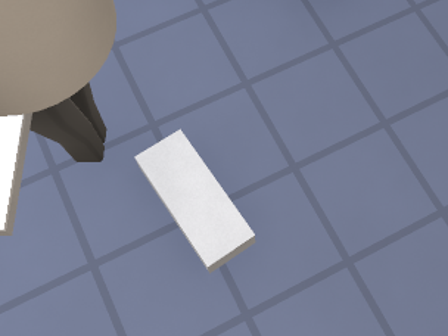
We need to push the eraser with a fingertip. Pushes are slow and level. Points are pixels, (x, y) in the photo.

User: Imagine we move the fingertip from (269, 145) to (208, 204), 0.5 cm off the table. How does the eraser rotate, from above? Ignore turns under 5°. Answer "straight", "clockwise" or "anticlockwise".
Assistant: clockwise
